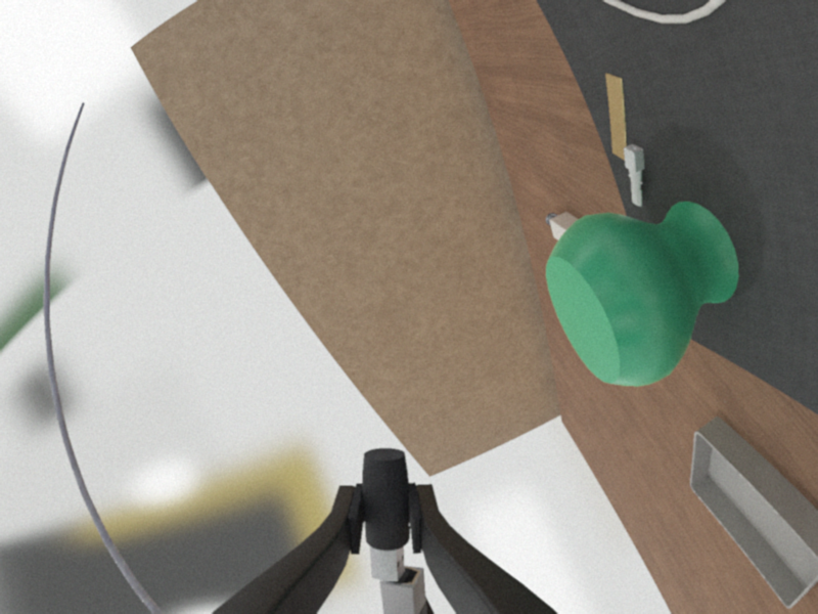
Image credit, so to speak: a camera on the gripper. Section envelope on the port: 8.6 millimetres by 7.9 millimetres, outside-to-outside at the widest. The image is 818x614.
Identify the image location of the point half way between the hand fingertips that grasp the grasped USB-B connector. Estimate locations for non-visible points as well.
x=386, y=498

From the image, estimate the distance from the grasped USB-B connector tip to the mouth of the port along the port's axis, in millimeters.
2.1

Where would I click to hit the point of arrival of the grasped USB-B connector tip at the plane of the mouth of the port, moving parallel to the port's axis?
x=389, y=579

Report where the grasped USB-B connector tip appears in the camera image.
x=389, y=574

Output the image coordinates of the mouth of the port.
x=402, y=575

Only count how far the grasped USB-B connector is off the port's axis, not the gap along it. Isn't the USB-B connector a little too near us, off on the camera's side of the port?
Yes

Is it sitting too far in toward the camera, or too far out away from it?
Too far in toward the camera

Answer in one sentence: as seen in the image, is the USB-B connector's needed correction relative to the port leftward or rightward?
Its needed correction is rightward.

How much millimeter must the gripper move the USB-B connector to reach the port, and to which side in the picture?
3.7 mm to the right

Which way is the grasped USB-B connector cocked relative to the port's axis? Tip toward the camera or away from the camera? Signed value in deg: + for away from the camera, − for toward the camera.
0

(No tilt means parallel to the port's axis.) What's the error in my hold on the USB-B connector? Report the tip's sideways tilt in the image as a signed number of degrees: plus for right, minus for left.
-3°

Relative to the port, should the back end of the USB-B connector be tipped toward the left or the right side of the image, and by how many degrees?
Toward the left side, 3 degrees
